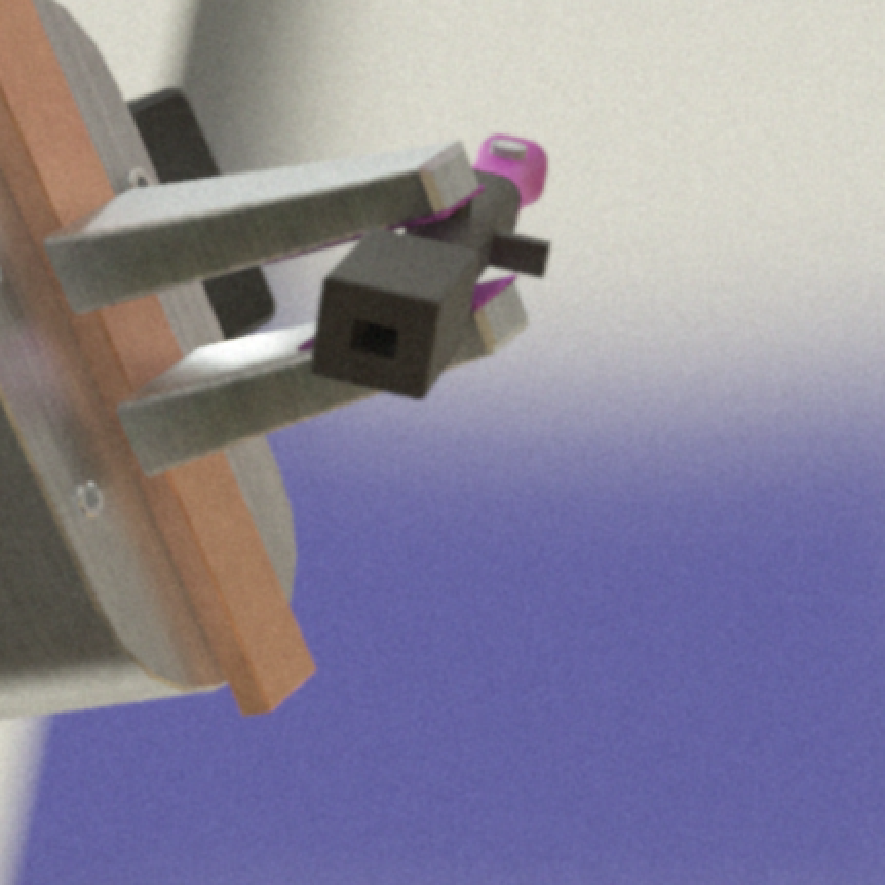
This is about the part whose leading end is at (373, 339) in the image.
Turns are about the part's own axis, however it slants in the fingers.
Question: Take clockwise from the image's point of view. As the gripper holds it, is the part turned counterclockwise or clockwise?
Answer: Clockwise
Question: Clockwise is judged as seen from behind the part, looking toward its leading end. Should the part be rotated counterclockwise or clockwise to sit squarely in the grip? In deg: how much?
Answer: 31° clockwise
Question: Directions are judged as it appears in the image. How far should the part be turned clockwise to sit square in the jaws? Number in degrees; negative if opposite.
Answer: -31
